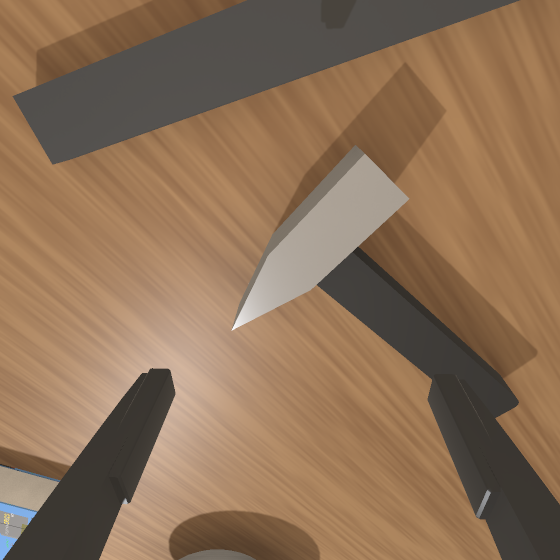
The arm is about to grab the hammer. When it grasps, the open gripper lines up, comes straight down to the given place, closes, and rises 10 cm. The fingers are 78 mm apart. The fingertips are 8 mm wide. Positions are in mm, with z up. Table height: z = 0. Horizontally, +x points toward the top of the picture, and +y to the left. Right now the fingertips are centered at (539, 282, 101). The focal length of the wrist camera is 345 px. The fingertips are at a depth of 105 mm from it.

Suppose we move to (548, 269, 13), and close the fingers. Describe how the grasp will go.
It's held firmly, and lifts cleanly.

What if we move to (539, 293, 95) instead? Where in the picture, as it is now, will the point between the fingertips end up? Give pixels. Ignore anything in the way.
(266, 369)

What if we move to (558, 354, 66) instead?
(112, 273)

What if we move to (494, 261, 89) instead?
(350, 448)
